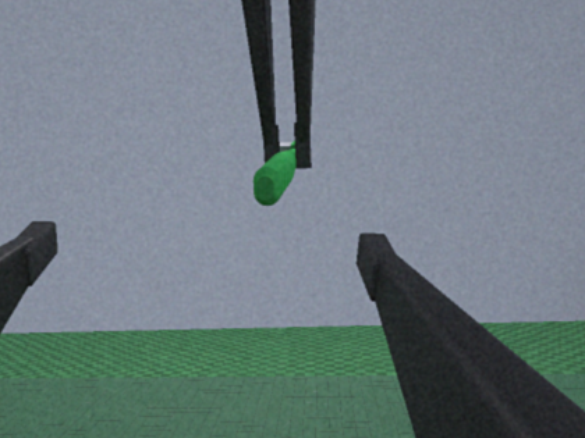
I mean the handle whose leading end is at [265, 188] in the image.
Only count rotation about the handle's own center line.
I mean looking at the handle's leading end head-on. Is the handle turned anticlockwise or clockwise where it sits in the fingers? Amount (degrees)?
2.4 degrees clockwise

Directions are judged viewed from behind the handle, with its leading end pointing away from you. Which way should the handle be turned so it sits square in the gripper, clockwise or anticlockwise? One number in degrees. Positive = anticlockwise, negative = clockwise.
-2.4
